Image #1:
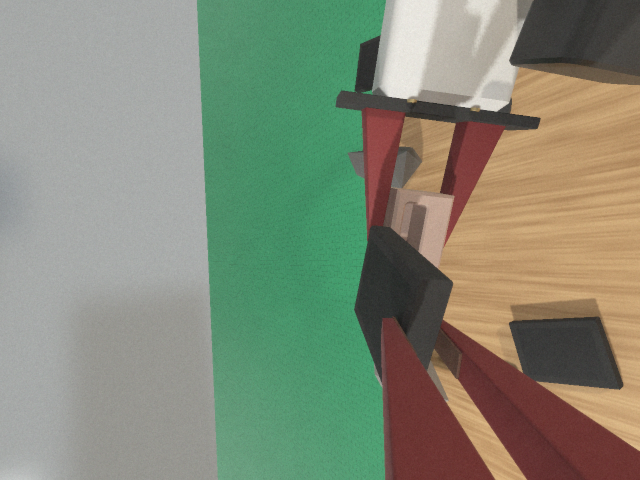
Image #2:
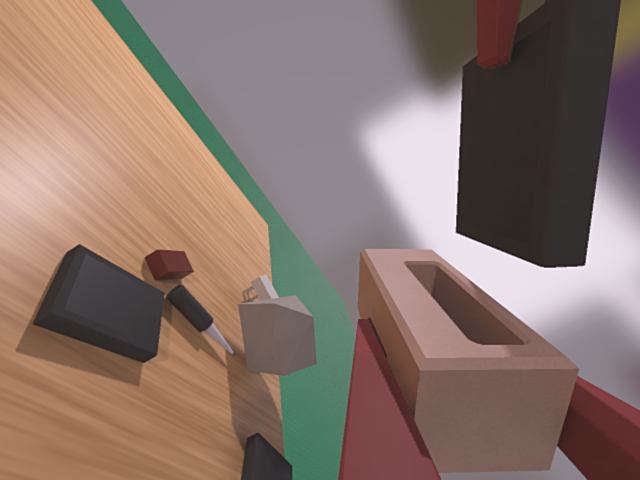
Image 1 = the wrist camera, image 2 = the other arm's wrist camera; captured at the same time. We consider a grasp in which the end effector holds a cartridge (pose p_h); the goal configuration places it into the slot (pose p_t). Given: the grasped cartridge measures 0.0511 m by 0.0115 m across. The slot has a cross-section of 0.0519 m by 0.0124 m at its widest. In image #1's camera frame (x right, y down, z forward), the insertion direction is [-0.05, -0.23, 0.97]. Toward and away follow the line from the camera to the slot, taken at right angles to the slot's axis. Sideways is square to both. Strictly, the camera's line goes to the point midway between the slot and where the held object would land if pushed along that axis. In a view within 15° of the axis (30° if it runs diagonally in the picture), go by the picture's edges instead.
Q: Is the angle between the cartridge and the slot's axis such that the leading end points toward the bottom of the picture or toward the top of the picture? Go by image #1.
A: Up
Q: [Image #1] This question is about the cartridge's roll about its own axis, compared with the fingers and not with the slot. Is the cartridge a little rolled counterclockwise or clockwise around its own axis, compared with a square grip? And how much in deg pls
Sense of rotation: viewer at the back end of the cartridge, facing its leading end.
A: Clockwise, 6°
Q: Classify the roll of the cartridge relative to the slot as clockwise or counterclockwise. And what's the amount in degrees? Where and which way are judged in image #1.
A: Clockwise, 1°
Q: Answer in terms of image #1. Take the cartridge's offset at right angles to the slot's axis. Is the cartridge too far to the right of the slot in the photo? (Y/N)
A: N
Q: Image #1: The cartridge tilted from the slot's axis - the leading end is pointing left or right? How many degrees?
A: Left, 3°
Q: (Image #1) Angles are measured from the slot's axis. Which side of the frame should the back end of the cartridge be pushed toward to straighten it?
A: Left
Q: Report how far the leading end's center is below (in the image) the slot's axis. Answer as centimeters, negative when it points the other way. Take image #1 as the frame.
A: 0.90
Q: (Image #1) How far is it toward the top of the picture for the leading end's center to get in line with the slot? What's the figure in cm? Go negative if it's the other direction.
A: 0.90
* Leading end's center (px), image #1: (372,271)
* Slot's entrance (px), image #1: (408,249)
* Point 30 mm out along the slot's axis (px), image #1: (429,265)
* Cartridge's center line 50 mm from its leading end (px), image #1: (405,324)
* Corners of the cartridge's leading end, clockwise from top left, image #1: (370,224), (392,227), (373,313), (353,311)
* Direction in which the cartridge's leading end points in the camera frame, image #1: [-0.09, -0.31, 0.95]
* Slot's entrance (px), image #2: (450,291)
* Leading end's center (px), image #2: (504,245)
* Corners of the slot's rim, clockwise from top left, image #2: (404,261), (436,261), (529,341), (474,342)
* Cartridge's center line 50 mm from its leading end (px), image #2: (517,83)
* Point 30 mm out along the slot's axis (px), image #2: (464,192)
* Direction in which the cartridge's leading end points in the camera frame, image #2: [0.05, 0.98, 0.20]
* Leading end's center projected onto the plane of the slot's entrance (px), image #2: (499,276)
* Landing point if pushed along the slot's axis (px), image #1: (367,264)
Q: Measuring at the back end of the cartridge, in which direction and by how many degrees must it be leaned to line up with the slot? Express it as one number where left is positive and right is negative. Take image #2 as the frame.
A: -5°
